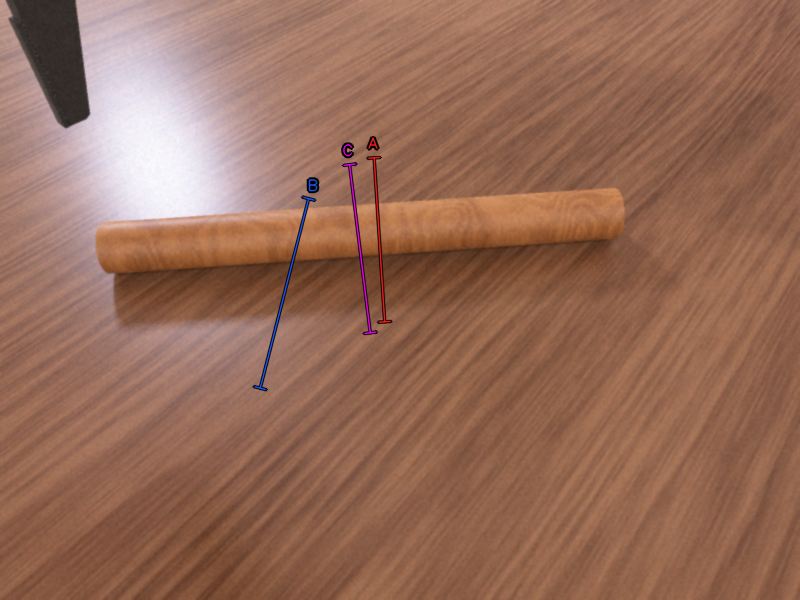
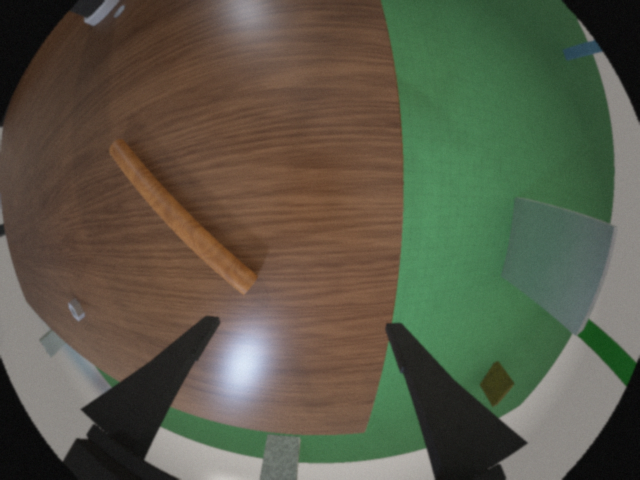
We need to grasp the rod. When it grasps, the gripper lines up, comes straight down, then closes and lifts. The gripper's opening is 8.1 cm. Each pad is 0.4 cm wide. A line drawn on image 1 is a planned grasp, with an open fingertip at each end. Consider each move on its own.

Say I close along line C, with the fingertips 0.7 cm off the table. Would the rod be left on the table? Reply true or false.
false

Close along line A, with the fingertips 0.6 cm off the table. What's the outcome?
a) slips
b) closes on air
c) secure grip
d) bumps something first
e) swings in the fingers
c

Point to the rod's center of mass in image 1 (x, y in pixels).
(365, 230)
